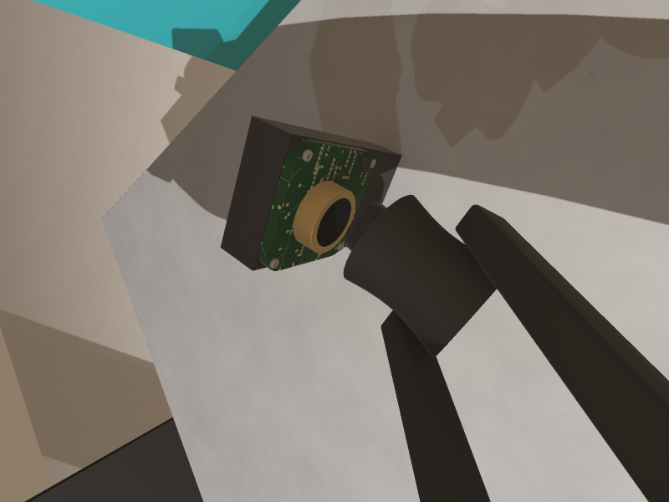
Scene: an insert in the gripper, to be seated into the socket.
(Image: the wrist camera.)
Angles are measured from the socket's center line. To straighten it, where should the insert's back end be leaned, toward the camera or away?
It should be leaned toward the camera.
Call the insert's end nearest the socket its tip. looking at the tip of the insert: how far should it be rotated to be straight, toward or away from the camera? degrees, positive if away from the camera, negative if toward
+3°
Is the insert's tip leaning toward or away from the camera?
It's leaning toward the camera.
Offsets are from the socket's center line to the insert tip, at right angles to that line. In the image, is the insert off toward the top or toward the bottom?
Top
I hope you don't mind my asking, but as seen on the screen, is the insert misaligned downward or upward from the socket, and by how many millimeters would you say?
Upward, 5.2 mm
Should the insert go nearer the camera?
No
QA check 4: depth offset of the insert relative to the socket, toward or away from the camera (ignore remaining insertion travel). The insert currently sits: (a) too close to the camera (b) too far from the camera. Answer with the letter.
a
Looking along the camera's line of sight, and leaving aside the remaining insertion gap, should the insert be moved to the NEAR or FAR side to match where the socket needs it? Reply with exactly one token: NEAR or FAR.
FAR
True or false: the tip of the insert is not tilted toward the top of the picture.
False
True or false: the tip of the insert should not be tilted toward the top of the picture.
True
